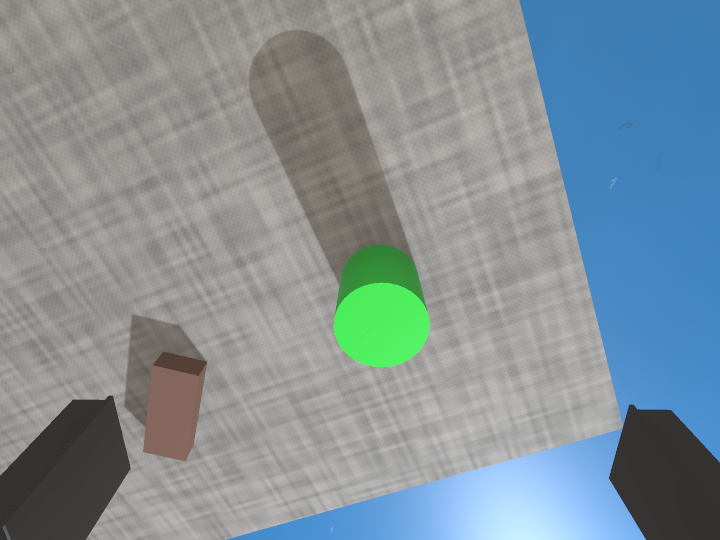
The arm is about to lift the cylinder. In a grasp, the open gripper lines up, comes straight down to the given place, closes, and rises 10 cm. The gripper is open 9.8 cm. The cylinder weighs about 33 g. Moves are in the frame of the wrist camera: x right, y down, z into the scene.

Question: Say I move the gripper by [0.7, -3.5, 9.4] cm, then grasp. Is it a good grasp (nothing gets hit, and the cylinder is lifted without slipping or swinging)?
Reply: Yes

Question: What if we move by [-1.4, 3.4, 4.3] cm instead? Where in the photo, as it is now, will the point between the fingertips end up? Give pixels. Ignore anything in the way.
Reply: [318, 501]

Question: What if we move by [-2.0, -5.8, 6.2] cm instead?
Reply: [303, 196]
